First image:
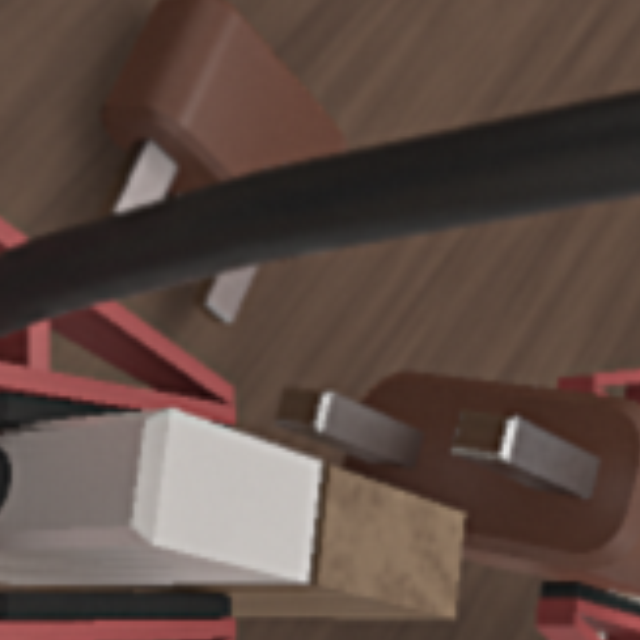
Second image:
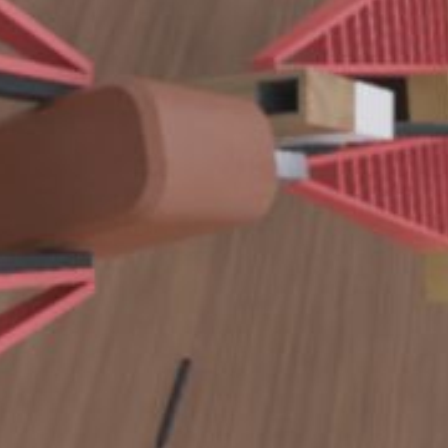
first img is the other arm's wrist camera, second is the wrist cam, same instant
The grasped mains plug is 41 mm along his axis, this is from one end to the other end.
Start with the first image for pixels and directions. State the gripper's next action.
Twist the grasped mains plug 10° clockwise, as seen from its rear end. Move the grasped mains plug 15.0 mm toward the bottom of the picture. Then guide it straight in.
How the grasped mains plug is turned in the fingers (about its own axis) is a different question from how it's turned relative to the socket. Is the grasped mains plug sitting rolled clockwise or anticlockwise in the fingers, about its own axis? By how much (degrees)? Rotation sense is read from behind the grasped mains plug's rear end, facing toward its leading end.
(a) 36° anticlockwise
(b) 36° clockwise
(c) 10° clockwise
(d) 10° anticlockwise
d
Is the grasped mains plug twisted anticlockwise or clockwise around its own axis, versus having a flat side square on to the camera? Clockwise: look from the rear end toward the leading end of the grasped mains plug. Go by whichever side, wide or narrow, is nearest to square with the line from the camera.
clockwise
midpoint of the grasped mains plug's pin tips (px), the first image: (385, 419)
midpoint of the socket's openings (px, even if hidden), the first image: (312, 568)
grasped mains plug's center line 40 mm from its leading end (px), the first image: (597, 512)
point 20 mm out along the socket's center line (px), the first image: (445, 602)
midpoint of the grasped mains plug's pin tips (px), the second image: (236, 186)
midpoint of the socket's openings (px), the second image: (222, 103)
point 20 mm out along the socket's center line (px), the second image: (140, 86)
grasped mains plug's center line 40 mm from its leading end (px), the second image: (37, 175)
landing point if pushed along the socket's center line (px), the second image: (245, 186)
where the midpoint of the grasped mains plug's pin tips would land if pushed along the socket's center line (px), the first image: (367, 412)
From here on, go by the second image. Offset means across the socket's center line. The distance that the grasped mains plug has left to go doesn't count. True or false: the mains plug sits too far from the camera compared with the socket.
False
